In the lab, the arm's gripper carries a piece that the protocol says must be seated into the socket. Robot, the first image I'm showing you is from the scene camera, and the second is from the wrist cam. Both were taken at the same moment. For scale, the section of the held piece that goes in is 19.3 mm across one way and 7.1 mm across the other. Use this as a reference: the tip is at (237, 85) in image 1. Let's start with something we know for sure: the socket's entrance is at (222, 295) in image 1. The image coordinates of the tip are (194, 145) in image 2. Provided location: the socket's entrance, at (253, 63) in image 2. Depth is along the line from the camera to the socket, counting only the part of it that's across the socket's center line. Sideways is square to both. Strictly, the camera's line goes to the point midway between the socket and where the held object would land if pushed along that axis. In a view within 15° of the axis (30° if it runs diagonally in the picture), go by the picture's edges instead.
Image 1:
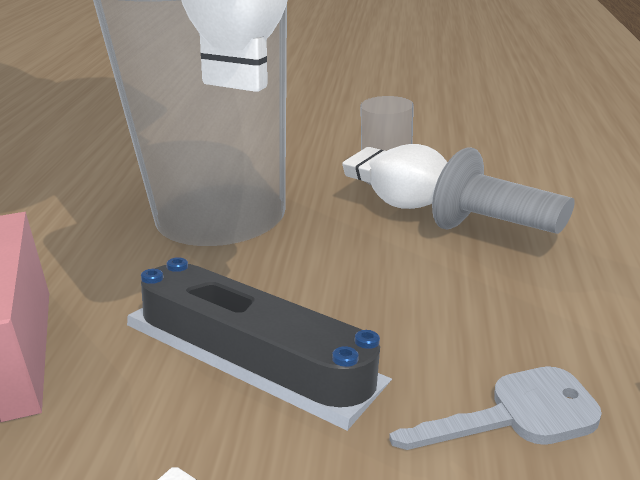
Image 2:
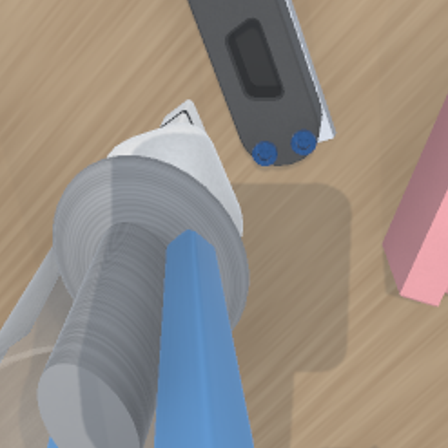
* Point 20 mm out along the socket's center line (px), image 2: (243, 87)
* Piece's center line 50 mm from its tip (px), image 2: (146, 272)
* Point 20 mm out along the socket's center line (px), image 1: (221, 234)
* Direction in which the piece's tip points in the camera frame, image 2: [0.16, -0.46, 0.87]
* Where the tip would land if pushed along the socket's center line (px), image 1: (238, 294)
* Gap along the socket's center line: 62.5 mm
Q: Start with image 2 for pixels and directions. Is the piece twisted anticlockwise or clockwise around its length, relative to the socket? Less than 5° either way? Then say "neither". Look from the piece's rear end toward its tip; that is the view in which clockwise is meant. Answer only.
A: neither
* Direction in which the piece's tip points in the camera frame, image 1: [-0.01, 0.92, 0.39]
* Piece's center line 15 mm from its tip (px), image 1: (235, 26)
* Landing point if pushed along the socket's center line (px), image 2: (235, 56)
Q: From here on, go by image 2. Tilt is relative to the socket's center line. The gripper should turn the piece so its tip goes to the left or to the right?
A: So the tip goes to the right.
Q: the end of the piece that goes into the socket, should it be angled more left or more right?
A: right
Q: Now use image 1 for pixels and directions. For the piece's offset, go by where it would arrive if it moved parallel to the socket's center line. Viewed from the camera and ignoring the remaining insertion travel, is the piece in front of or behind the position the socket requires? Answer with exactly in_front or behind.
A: behind
